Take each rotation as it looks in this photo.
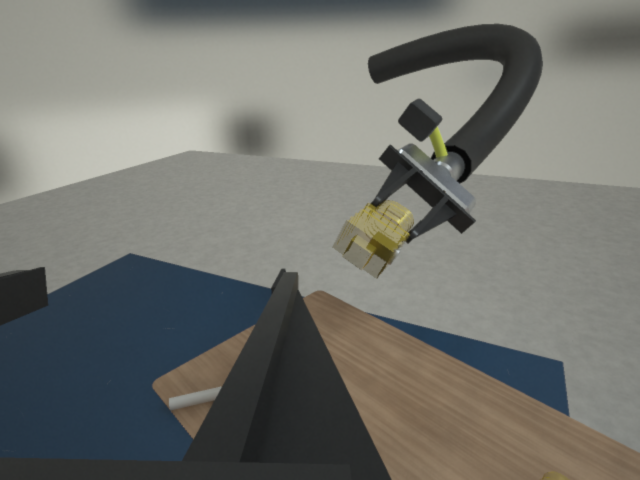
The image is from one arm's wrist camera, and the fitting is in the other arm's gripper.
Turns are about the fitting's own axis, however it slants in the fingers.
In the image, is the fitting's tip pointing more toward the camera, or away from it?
toward
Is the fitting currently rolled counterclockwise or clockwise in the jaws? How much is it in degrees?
counterclockwise, 11°
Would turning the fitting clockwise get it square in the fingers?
yes
